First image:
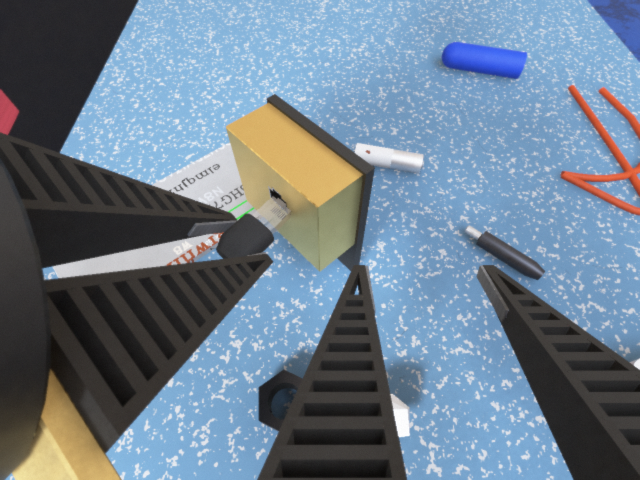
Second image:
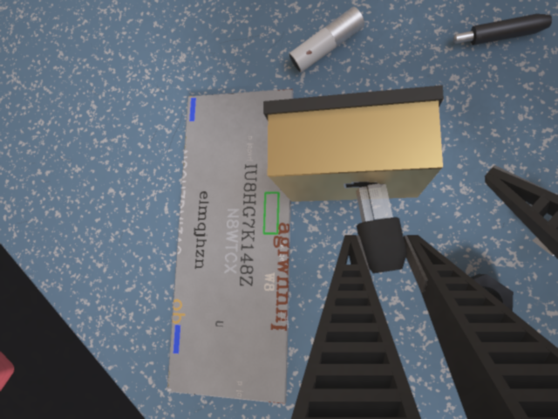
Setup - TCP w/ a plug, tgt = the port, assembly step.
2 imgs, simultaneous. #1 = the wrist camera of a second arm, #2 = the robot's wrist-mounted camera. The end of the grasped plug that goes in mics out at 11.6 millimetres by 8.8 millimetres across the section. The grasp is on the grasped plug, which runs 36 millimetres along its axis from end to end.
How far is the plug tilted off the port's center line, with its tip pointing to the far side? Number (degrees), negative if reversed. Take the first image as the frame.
5
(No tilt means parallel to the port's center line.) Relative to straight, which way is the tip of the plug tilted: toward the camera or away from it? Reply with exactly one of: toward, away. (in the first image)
away
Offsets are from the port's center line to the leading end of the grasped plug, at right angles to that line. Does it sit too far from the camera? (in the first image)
No.
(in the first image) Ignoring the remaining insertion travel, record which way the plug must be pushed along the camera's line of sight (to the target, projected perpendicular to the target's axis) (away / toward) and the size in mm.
Away, 2 mm
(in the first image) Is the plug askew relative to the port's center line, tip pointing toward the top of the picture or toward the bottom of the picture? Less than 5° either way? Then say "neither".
up
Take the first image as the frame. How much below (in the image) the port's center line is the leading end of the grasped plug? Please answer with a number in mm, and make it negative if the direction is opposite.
4
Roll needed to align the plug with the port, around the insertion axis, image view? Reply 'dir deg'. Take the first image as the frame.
ccw 12
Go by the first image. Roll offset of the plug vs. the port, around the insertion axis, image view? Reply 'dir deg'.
cw 12
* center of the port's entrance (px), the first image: (278, 200)
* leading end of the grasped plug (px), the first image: (282, 206)
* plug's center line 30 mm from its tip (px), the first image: (236, 248)
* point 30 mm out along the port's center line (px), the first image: (226, 235)
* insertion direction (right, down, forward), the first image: [0.74, -0.57, 0.36]
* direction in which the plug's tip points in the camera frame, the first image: [0.62, -0.66, 0.41]
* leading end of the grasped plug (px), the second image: (370, 187)
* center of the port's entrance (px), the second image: (360, 185)
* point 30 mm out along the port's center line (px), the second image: (362, 254)
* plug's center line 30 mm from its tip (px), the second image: (384, 256)
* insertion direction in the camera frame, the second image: [0.00, -0.99, 0.16]
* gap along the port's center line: 1 mm
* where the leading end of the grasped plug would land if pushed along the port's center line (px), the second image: (370, 184)
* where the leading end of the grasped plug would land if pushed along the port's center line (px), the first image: (283, 205)
